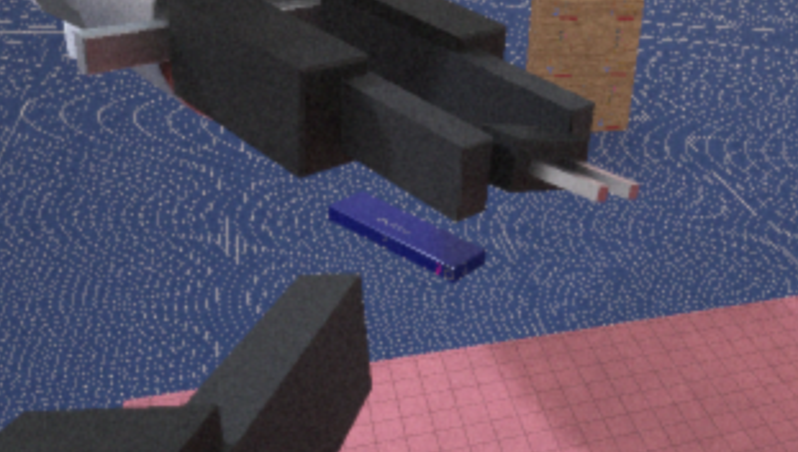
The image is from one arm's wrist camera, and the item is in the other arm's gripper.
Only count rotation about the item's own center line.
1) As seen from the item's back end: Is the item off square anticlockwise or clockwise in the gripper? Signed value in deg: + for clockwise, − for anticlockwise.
-15.9
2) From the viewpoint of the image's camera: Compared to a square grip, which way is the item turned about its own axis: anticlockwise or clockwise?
Clockwise
